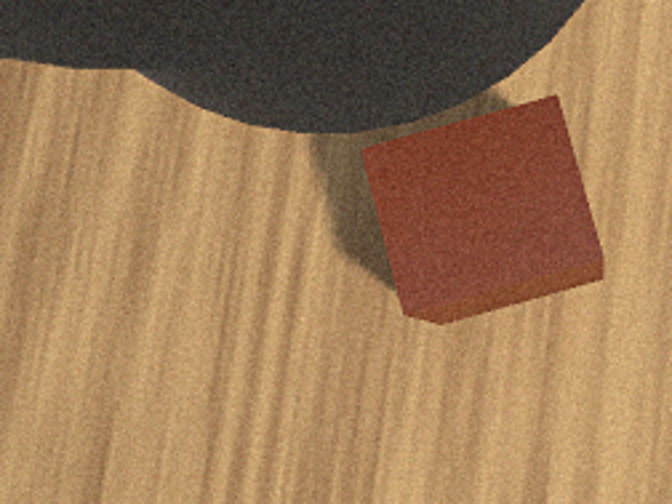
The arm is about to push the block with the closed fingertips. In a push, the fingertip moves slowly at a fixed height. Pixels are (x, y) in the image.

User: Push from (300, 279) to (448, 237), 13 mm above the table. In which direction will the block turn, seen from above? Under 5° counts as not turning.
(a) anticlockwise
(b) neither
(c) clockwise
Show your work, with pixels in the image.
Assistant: In the image, it goes mostly right.
The center of mass is at (494, 220). Projected to the push's height, it's at (498, 226).
The push's line passes through the center of mass.
Pushing right, through the center of mass, slides it with almost no turn.
Answer: b
